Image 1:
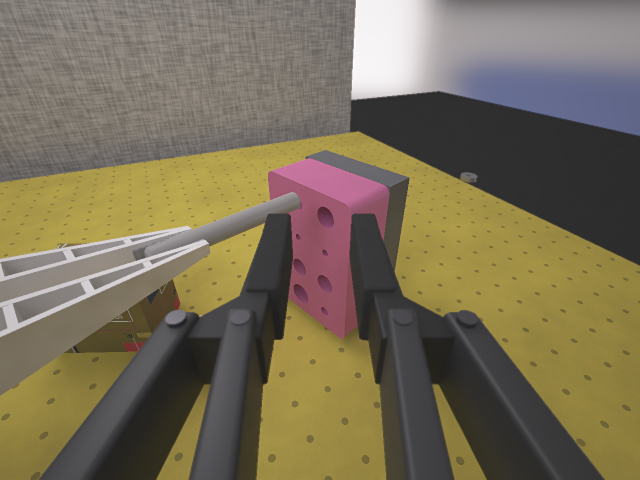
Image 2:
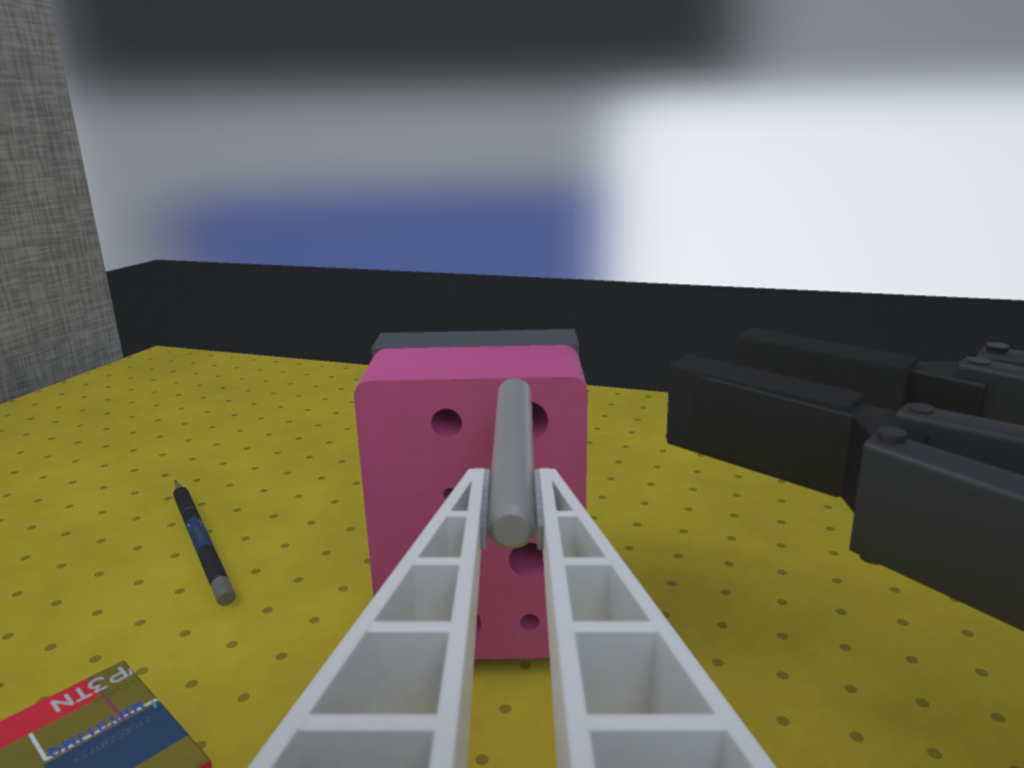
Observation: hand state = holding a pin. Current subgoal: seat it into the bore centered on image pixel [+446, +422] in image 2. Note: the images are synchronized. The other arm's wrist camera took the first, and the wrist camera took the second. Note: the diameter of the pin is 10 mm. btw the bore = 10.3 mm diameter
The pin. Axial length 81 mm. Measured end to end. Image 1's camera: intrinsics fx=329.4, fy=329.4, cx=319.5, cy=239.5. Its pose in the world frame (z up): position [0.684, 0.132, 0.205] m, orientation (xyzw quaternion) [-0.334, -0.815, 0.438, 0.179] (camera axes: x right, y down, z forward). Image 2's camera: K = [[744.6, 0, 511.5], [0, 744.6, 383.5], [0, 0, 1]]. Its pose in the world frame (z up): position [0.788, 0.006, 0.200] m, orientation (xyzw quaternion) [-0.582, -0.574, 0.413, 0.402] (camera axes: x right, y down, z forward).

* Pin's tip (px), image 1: (296, 200)
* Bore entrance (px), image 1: (296, 203)
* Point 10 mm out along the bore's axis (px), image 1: (284, 208)
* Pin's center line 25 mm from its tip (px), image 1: (259, 214)
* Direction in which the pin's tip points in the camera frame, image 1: [0.72, -0.38, 0.58]
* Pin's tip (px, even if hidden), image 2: (514, 392)
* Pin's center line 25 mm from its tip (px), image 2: (513, 423)
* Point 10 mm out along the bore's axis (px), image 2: (443, 434)
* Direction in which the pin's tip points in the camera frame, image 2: [0.01, -0.33, 0.94]
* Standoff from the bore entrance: 19.2 mm
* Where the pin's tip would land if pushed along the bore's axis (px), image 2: (514, 371)
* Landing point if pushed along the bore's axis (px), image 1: (321, 189)

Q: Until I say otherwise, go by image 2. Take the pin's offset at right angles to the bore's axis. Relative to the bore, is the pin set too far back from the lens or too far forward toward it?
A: Too far forward toward the lens, 20.5 mm.

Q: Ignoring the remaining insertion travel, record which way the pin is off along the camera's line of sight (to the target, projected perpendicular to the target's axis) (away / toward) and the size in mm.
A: Toward, 20.5 mm
